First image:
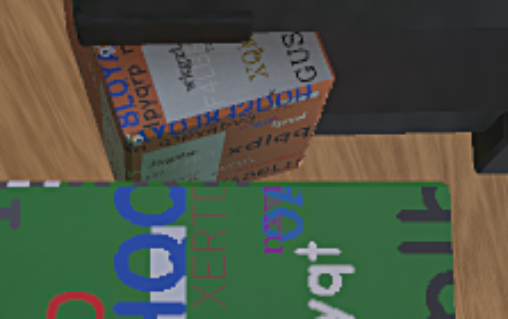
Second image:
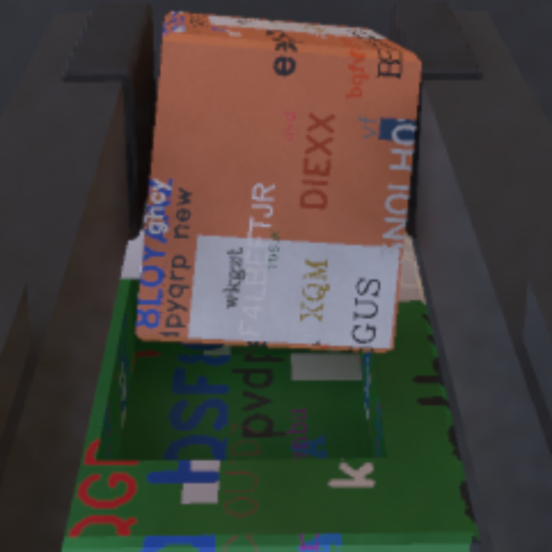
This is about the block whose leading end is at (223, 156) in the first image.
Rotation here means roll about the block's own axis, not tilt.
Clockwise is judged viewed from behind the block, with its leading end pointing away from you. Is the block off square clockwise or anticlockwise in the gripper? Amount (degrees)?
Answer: Anticlockwise, 5°

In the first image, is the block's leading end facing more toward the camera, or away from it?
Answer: Toward

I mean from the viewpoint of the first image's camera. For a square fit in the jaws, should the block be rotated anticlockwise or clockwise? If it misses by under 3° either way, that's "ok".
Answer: Anticlockwise
